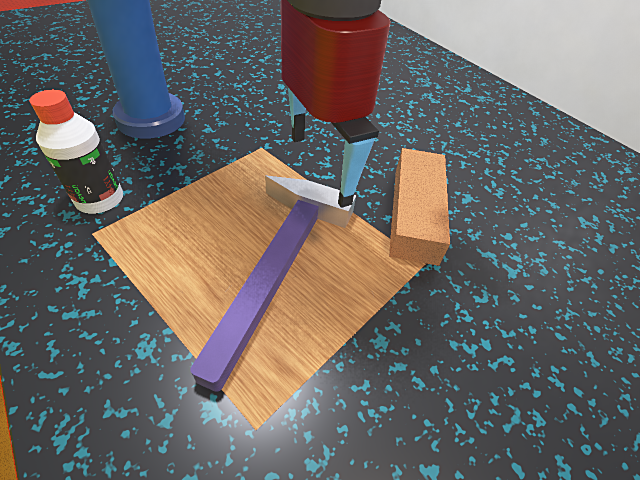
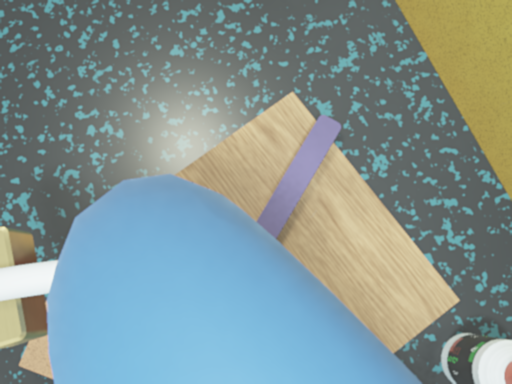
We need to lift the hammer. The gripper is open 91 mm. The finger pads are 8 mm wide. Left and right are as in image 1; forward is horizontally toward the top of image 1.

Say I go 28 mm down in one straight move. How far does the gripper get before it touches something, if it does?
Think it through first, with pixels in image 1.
Path of the gripper's tip: (319, 169) to (317, 192)
Height above the table: 86 mm to 57 mm
Nothing is in the way.
Answer: All the way
